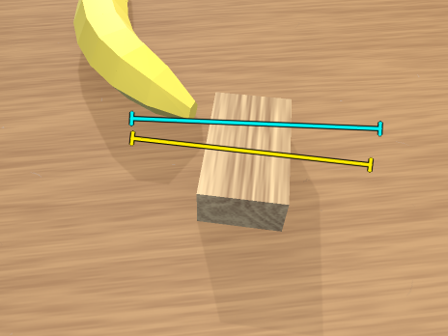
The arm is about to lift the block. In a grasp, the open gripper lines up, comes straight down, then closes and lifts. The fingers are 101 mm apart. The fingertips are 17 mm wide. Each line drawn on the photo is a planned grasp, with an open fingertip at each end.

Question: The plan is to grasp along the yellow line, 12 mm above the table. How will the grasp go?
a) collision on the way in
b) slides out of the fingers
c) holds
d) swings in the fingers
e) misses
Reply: c
